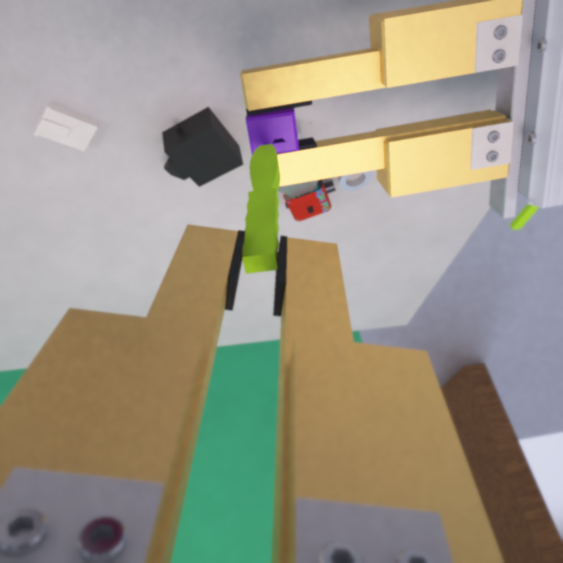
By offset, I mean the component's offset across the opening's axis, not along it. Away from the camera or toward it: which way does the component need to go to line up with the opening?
toward
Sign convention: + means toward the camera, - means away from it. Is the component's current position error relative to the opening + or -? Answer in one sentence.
The error is -.
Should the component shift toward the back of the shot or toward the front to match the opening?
Toward the front
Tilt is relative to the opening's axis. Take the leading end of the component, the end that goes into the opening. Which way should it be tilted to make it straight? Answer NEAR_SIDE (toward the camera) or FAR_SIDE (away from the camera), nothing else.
FAR_SIDE
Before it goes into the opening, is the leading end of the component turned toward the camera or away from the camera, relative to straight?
toward
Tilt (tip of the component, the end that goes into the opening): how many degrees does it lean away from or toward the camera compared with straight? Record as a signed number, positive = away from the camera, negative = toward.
-3°
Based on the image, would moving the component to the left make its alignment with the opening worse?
Yes
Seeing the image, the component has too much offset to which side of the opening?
The left
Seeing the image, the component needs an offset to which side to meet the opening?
The right
